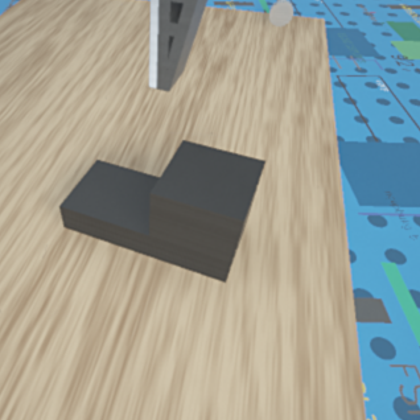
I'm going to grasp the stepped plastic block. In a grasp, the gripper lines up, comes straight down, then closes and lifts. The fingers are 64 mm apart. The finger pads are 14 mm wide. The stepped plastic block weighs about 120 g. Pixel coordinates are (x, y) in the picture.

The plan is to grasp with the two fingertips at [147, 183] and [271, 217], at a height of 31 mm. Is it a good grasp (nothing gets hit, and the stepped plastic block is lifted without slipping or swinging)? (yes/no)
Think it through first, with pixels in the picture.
Way in: clear.
The fingers overlap it by 15 mm from their tips.
Width at the pads: 42 mm
Once gripped, the pads press on it head-on.
Weight: about 120 g
Center of mass: [176, 209], 15 mm horizontally from the middle of where it's gripped
The pads can hold that.
Answer: yes
